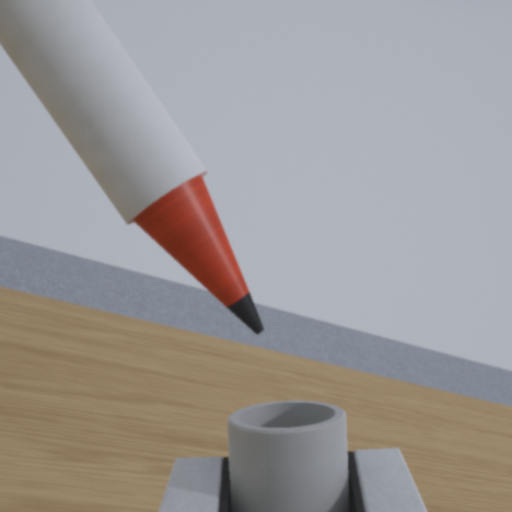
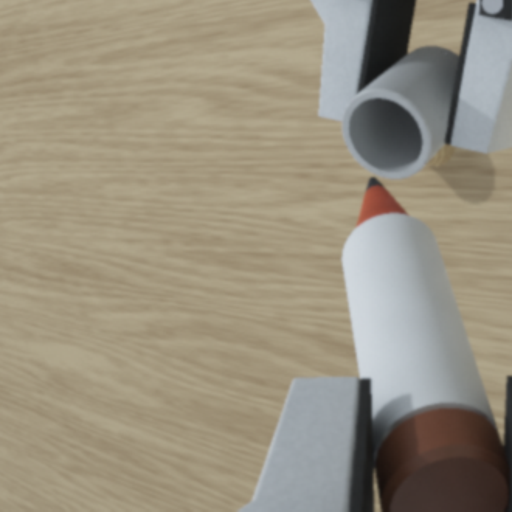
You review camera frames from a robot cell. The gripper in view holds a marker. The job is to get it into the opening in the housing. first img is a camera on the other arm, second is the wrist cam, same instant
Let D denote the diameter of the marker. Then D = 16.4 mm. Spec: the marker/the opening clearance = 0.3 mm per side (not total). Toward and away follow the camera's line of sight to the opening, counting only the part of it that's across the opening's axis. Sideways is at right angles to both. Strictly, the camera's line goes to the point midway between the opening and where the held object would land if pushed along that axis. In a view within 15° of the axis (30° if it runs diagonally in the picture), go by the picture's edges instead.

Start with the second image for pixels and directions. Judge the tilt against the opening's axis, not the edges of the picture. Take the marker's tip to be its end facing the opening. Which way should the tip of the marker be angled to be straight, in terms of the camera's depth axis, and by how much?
Toward the camera, 23°

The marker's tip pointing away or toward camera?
away

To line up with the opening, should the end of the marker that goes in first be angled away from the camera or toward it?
toward

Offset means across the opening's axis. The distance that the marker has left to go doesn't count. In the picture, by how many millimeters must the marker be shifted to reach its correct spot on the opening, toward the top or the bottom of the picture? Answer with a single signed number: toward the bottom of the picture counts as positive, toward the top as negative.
-4.8 mm

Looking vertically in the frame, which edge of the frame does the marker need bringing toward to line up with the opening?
The top edge

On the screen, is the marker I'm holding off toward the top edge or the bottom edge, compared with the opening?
bottom

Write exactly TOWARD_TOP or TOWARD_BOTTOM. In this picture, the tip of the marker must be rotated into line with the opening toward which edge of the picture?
TOWARD_BOTTOM

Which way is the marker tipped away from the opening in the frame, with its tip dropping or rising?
rising
